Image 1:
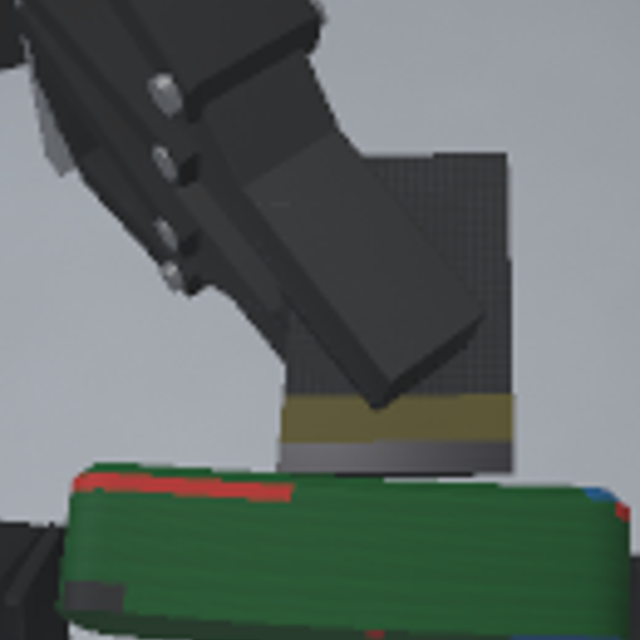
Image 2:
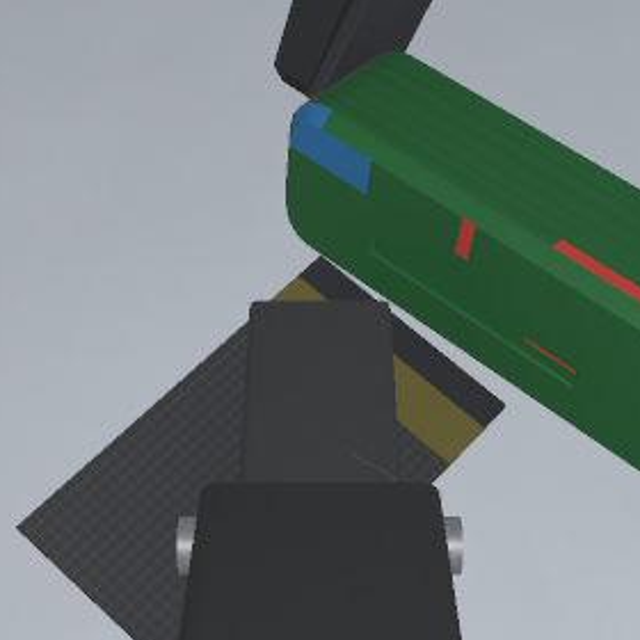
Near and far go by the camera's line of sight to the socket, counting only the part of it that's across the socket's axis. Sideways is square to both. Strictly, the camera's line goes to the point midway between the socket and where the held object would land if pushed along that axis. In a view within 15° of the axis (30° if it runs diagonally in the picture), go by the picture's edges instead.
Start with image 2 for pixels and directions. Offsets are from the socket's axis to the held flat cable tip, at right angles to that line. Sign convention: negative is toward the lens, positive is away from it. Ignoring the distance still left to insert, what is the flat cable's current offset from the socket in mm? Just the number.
4.7

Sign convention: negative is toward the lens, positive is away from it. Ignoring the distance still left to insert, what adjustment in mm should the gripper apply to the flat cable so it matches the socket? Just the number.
-4.7

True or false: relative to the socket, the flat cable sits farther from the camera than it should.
True

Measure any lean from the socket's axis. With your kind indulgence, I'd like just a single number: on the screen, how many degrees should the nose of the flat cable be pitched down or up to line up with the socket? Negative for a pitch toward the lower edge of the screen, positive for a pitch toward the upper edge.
-3°

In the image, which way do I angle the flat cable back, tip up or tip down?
Tip down

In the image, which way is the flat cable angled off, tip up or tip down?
Tip up

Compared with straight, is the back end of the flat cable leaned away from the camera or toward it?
Away from the camera

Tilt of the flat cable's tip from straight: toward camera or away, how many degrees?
Toward, 8°

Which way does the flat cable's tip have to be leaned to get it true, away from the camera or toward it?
Away

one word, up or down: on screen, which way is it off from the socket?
up

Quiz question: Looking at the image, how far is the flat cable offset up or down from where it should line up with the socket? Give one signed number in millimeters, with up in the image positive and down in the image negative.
+2.5 mm

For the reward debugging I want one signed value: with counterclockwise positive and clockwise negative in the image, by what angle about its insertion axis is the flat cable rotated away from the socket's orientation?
-8°

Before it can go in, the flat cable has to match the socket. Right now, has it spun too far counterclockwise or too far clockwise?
clockwise

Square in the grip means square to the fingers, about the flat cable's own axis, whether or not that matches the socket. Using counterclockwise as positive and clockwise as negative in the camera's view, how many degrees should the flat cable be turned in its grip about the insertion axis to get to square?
+14°

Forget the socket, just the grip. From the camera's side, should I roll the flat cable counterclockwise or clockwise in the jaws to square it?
counterclockwise

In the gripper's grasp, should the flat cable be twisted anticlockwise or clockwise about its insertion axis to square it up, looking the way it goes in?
Anticlockwise
